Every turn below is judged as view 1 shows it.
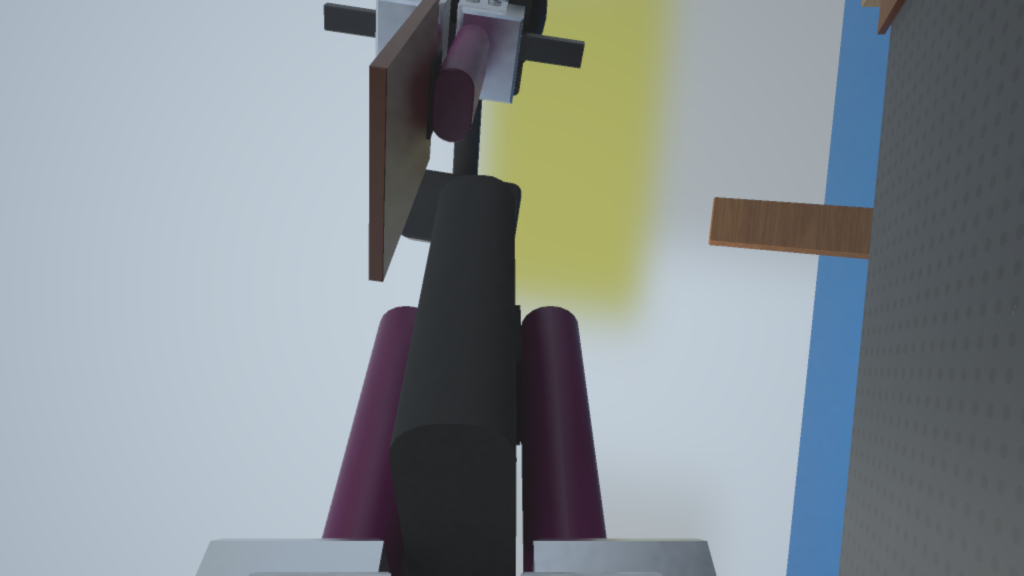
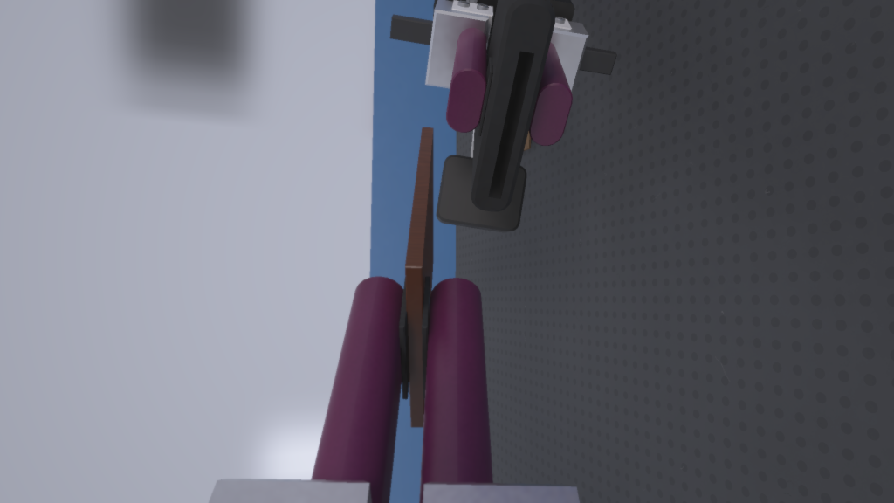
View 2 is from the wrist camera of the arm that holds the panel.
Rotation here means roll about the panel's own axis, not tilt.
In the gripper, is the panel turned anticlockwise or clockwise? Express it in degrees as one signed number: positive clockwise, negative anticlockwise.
0

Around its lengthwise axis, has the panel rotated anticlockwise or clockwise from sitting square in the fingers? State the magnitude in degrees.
0°

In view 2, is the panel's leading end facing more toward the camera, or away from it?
away
